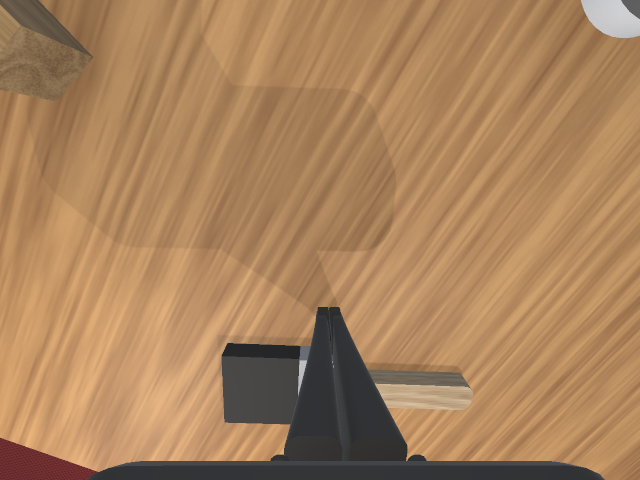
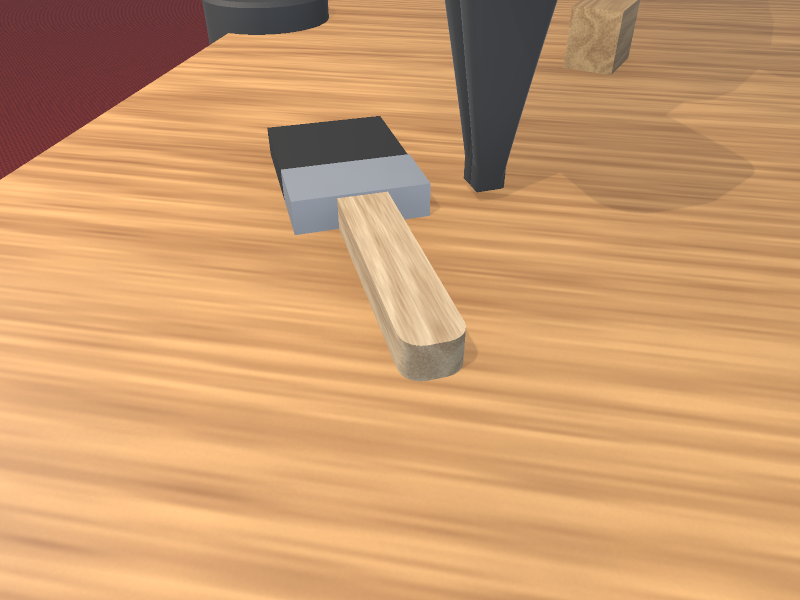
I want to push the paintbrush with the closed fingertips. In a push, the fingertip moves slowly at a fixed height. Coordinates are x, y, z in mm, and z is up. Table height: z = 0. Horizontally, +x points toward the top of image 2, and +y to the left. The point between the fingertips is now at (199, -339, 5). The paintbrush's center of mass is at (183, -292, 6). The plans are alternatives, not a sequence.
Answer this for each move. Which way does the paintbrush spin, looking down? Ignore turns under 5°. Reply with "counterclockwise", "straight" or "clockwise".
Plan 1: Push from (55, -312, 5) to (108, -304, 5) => straight
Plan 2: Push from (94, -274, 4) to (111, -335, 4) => counterclockwise
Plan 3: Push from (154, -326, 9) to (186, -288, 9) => straight
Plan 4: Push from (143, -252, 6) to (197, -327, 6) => counterclockwise
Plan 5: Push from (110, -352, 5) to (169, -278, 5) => clockwise
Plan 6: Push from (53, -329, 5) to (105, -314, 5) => straight
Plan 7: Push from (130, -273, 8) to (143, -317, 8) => counterclockwise
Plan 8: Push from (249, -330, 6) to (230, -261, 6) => counterclockwise
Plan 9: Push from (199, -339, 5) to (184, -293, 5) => straight
